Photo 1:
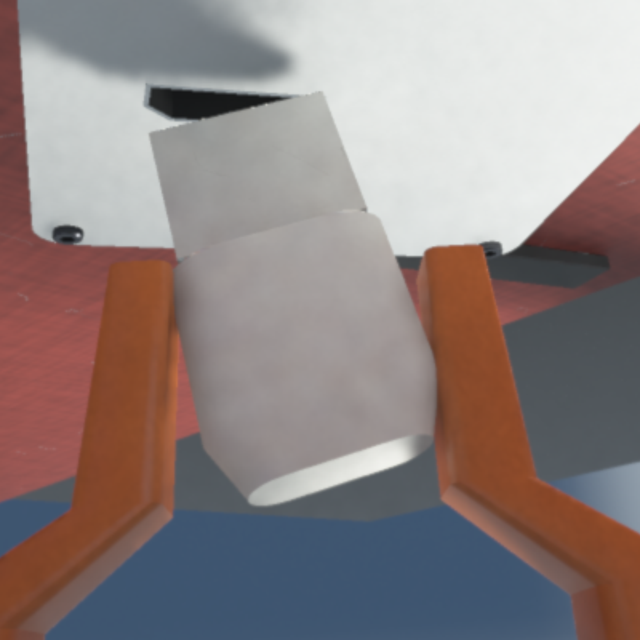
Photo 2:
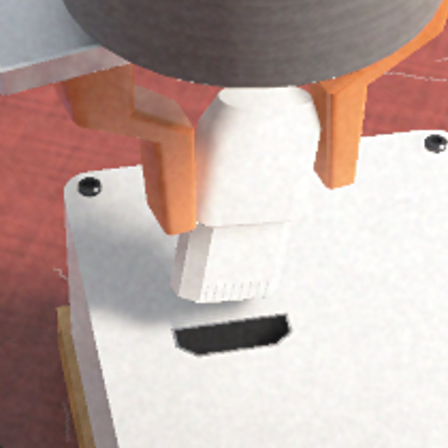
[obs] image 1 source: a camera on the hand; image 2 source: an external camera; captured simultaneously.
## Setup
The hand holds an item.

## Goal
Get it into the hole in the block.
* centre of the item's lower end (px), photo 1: (239, 127)
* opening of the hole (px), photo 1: (233, 107)
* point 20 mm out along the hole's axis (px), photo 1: (233, 250)
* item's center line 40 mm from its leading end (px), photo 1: (334, 443)
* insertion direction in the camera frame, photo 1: [-0.07, -0.84, 0.53]
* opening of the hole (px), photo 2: (233, 336)
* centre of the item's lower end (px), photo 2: (227, 290)
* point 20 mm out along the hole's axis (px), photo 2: (233, 259)
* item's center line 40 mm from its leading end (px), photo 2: (263, 109)
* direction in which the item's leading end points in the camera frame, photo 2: [-0.19, 0.87, 0.46]
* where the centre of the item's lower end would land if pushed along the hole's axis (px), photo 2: (227, 314)
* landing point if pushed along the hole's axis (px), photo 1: (238, 83)
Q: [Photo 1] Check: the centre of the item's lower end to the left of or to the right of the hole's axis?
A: right
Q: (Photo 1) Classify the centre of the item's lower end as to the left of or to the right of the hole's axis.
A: right
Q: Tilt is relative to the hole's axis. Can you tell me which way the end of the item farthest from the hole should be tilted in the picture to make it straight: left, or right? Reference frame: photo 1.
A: Left
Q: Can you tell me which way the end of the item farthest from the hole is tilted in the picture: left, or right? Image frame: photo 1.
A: Right
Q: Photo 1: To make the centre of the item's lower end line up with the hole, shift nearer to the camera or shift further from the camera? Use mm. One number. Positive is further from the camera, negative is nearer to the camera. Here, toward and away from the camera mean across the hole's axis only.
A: 6.0
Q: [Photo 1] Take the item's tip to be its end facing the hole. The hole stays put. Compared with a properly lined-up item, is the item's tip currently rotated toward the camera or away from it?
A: The tip is rotated 8° away from the camera.
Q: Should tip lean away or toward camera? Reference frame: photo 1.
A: toward
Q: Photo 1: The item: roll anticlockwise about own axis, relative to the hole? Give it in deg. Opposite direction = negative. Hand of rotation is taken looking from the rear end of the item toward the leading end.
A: 12
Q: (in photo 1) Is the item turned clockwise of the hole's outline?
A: No.
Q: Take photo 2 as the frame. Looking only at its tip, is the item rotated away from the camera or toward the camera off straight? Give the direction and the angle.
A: Toward the camera, 12°
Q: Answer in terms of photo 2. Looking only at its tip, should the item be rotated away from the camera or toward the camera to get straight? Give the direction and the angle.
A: Away from the camera, 12°
